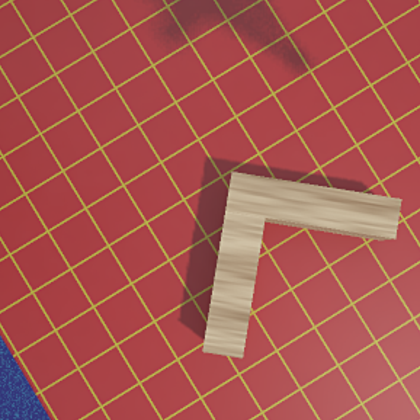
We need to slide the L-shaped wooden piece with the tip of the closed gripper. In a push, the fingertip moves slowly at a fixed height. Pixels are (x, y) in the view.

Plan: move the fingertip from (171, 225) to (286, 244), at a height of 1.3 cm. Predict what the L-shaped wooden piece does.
It slides along with almost no turn.
